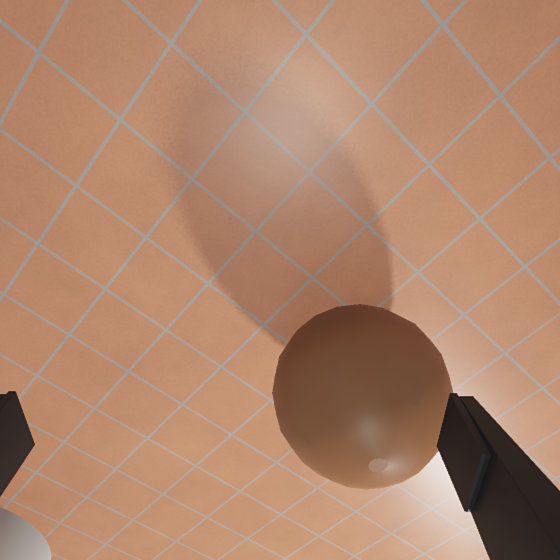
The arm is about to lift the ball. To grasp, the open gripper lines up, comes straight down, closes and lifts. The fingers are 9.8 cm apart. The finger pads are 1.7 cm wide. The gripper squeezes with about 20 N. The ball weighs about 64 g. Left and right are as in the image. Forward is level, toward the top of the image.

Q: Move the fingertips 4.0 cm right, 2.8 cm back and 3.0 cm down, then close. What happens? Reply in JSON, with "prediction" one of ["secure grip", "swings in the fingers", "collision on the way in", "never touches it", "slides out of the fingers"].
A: {"prediction": "secure grip"}

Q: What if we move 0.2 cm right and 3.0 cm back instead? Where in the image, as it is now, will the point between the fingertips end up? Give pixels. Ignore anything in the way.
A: [246, 501]

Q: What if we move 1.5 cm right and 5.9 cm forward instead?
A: [303, 165]
